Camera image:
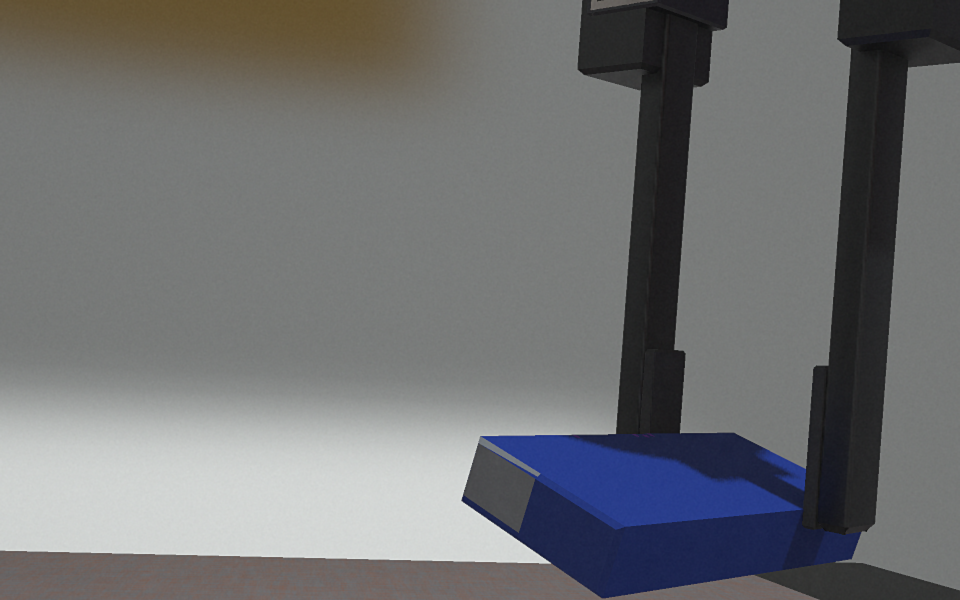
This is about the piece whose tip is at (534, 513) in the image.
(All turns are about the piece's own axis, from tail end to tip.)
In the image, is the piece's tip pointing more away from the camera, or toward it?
toward
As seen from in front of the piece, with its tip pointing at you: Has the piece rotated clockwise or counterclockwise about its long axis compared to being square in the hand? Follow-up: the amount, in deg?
16° clockwise
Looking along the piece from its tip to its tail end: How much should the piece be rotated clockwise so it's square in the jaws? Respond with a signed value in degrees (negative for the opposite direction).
-16
